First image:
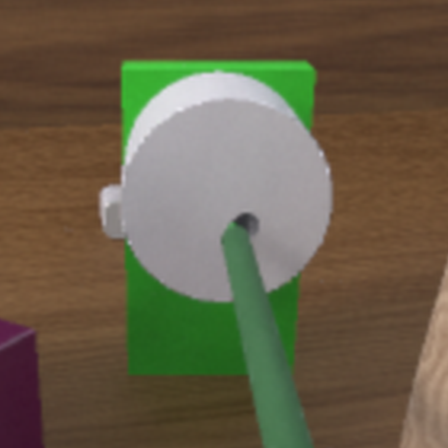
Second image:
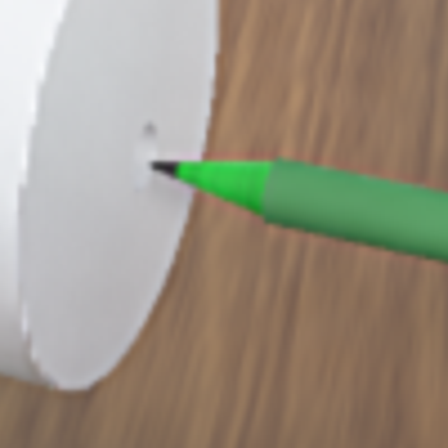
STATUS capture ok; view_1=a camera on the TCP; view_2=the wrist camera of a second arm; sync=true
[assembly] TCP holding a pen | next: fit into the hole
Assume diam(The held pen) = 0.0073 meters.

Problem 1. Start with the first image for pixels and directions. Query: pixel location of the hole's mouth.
(245, 226)
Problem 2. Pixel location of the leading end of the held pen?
(230, 222)
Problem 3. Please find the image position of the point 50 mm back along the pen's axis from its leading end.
(249, 294)
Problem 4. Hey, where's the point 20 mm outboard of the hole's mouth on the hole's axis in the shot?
(253, 251)
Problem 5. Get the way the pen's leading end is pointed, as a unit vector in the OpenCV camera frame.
[-0.01, -0.42, 0.91]
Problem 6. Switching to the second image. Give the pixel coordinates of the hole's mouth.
(144, 157)
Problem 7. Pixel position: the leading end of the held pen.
(150, 164)
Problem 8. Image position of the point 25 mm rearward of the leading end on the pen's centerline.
(370, 211)
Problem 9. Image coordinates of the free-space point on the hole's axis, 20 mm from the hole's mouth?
(315, 194)
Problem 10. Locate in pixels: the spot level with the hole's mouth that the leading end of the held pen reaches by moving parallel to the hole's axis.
(130, 159)
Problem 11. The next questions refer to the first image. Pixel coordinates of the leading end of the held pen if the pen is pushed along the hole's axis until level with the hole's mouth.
(230, 219)
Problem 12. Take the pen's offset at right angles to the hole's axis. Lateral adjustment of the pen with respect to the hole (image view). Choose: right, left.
Right
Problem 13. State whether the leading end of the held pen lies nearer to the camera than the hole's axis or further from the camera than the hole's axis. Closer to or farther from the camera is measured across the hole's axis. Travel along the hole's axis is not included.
nearer
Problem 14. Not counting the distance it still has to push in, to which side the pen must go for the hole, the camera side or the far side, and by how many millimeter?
To the far side, 3 mm.
